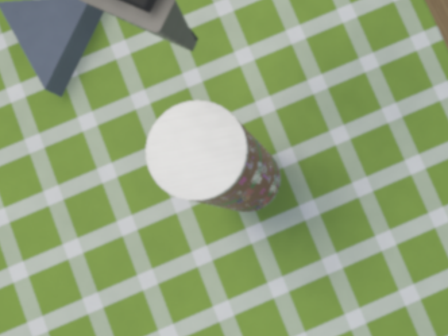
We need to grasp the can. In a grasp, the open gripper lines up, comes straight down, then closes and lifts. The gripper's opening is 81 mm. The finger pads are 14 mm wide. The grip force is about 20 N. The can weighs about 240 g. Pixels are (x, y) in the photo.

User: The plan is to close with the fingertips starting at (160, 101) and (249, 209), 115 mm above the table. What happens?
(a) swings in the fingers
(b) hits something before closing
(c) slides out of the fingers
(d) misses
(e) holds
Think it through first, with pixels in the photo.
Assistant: Way in: clear.
The fingers overlap it by 19 mm from their tips.
Width at the pads: 52 mm
Once gripped, the pads press on it head-on.
Weight: about 240 g
Center of mass: (226, 166), 1 mm horizontally from the middle of where it's gripped
The pads can hold that.
Answer: e
